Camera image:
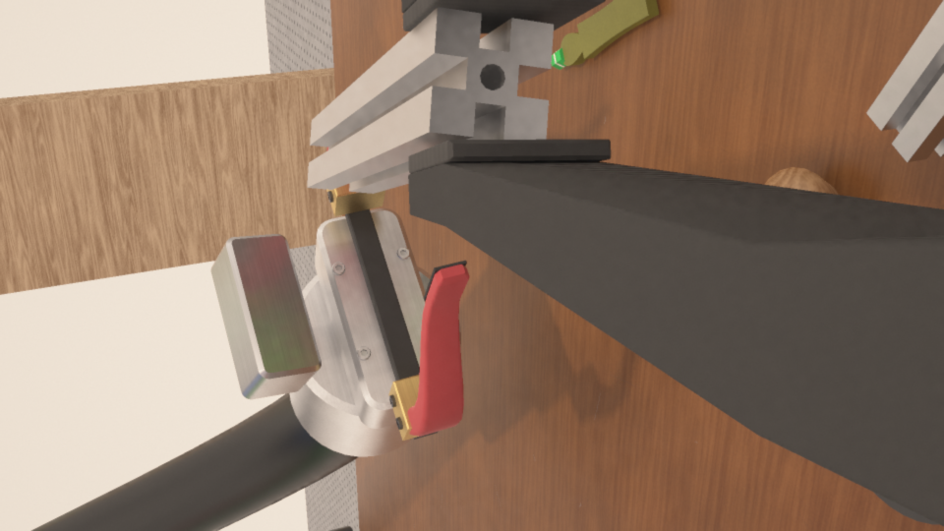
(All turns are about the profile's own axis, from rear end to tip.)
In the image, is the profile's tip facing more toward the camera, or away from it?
away
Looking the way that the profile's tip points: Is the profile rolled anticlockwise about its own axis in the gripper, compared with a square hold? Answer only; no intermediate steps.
no
